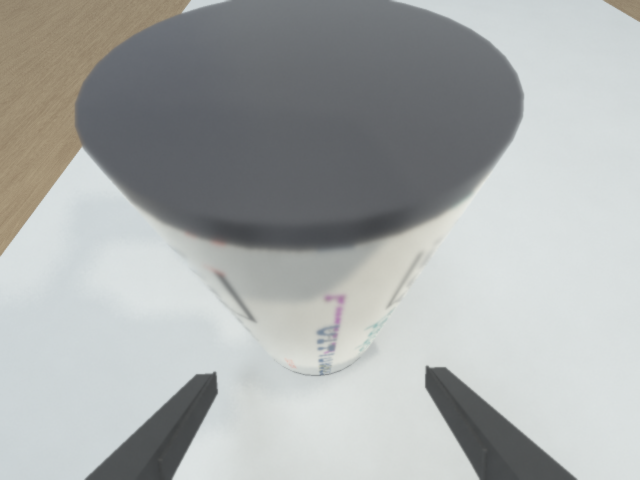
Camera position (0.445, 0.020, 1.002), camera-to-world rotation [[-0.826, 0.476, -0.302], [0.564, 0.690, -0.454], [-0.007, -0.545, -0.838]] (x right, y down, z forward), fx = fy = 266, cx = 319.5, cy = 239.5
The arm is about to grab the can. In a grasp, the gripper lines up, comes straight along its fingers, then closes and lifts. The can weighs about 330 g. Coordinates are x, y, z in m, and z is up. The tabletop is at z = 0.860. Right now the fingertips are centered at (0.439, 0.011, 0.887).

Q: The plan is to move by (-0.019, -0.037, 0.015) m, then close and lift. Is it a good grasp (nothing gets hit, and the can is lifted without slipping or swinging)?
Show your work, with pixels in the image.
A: Open fingertips: (214, 268) and (403, 263)
Their height above the table: 0.042 m
Way in: clear.
The fingers overlap it by 0.064 m from their tips.
Width at the pads: 0.065 m
Once gripped, the pads press on it head-on.
Weight: about 330 g
Center of mass: (313, 252)
The pads can hold that.
Answer: Yes
